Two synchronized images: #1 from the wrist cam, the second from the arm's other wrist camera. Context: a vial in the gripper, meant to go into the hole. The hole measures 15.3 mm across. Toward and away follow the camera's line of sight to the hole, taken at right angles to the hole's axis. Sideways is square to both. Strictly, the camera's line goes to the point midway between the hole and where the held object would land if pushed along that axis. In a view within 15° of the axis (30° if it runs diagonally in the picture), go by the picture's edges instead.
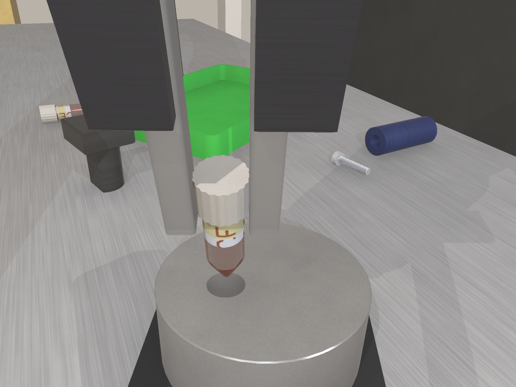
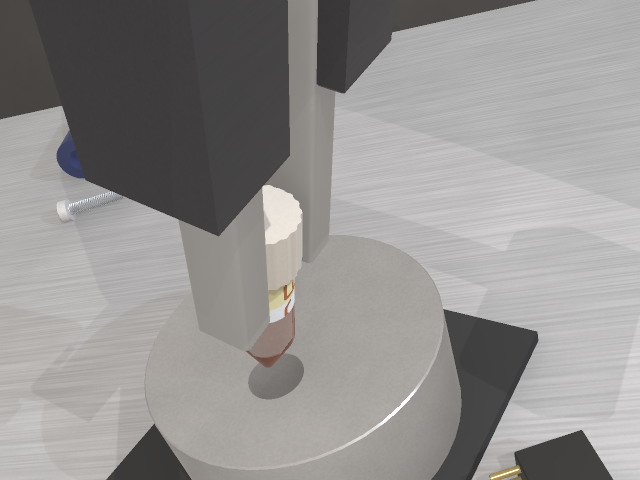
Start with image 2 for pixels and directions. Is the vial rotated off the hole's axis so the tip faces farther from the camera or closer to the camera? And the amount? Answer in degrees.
Farther, 15°
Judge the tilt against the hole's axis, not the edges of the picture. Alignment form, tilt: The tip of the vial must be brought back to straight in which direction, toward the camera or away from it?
The tip must be brought back 15° toward the camera.
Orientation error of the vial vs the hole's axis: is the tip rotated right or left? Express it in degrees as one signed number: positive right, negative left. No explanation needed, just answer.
-11
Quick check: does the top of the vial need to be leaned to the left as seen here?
Yes.
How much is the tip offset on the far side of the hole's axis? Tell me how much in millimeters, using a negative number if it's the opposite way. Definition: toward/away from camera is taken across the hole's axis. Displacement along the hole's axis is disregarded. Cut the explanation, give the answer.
+0.8
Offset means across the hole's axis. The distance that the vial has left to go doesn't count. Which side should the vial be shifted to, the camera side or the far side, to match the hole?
The camera side, 0.8 mm.
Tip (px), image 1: [226, 273]
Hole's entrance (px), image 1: [225, 284]
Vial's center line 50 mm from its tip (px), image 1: [221, 183]
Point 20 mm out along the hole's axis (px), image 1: [225, 242]
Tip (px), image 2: [268, 361]
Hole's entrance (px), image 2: [275, 375]
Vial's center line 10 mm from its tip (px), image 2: [266, 339]
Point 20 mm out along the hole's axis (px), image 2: [251, 322]
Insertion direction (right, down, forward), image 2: [0.26, 0.77, 0.59]
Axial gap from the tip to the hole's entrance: 5.0 mm
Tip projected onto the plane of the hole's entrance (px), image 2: [273, 374]
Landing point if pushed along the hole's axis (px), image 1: [226, 283]
